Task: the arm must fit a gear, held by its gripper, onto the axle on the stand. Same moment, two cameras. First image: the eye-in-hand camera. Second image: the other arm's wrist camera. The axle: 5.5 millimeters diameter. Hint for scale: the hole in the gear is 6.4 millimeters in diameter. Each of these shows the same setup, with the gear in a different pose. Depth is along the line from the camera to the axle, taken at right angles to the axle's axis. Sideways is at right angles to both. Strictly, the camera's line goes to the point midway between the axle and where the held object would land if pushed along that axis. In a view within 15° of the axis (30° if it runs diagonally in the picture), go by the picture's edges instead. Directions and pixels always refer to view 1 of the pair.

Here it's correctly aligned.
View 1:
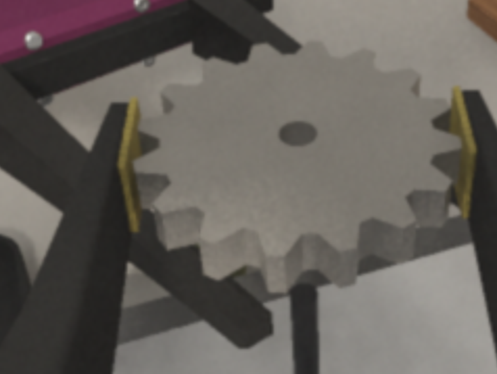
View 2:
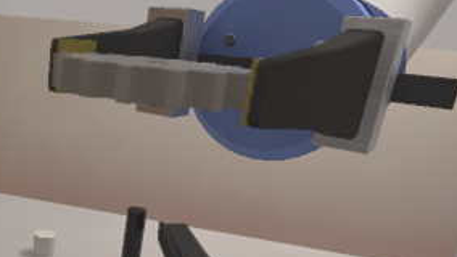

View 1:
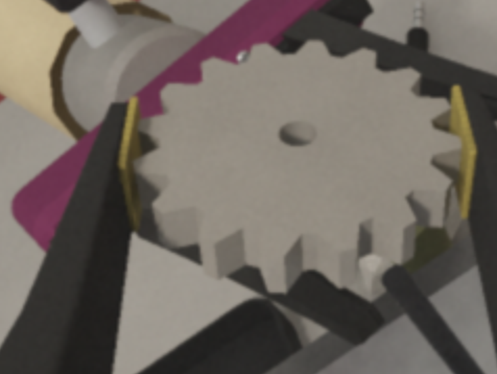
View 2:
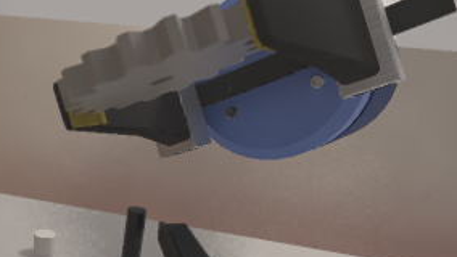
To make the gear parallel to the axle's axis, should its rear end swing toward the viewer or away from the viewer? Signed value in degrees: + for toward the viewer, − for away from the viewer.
-14
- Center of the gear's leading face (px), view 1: (299, 169)
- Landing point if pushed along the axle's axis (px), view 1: (394, 290)
